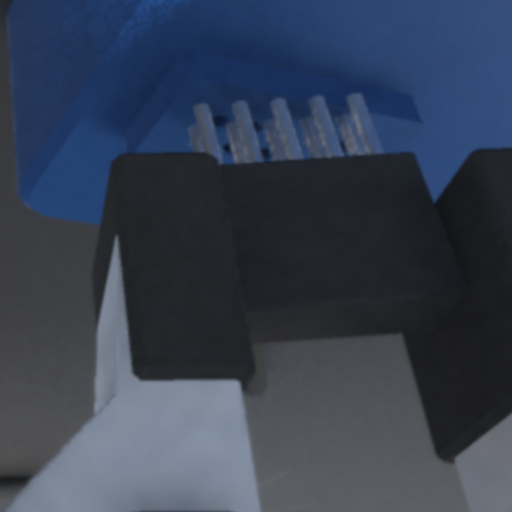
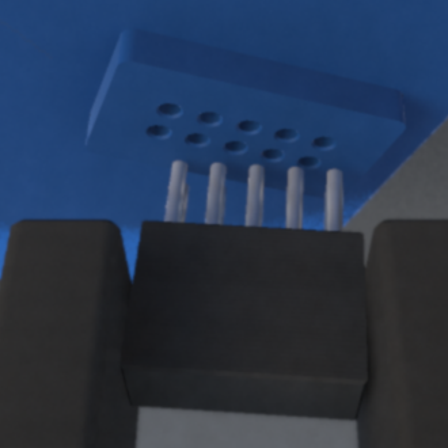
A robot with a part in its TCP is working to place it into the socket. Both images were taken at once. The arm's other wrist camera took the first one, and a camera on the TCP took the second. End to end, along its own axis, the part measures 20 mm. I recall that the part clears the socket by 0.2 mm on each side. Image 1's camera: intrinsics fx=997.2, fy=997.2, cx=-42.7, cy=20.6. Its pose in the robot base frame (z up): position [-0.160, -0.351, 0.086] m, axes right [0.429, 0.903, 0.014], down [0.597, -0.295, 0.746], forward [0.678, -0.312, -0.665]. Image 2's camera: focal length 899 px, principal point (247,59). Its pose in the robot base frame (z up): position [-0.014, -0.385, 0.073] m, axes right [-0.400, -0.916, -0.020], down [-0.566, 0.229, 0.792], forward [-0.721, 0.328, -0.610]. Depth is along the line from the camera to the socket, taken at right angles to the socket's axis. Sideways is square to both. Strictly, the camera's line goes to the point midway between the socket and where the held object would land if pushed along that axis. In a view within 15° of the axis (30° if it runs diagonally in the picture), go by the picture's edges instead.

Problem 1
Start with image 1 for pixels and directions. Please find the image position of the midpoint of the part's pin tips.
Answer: (273,112)
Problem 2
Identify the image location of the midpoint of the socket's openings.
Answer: (273,144)
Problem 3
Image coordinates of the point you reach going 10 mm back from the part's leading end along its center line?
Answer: (303,210)
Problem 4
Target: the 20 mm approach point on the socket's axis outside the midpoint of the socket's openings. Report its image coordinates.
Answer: (326,342)
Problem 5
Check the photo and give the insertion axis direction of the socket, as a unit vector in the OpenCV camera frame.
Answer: [-0.01, -0.75, 0.67]
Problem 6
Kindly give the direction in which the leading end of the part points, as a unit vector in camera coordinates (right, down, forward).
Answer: [-0.06, -0.78, 0.62]
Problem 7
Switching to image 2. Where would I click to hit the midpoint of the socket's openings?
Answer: (241,138)
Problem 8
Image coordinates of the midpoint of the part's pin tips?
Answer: (256,180)
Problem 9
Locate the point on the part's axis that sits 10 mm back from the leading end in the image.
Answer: (250,279)
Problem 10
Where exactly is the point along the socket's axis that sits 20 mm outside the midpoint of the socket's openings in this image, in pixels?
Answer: (235,368)
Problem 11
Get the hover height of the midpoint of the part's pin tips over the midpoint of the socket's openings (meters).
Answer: 0.001 m
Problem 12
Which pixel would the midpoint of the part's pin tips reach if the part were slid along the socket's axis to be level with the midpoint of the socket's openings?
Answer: (257,174)
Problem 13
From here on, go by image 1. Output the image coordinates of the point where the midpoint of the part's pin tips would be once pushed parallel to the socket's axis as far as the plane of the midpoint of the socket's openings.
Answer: (272,107)
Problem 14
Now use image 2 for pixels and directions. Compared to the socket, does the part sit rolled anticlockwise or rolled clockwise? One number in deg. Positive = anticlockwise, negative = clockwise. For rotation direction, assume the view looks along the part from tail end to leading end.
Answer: 20
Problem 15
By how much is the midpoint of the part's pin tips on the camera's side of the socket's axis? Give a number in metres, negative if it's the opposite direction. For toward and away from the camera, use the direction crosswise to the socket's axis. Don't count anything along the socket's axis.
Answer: -0.006
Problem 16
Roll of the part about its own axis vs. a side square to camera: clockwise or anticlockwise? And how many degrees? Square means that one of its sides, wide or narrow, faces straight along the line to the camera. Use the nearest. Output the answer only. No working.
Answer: anticlockwise, 2 deg
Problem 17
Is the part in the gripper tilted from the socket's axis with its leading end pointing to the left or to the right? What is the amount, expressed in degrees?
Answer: right, 3 deg
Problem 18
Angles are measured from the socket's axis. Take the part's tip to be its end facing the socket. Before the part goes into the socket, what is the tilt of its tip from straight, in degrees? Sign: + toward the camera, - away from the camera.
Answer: -4°
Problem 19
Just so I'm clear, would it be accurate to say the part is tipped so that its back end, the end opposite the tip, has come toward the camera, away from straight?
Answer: Yes
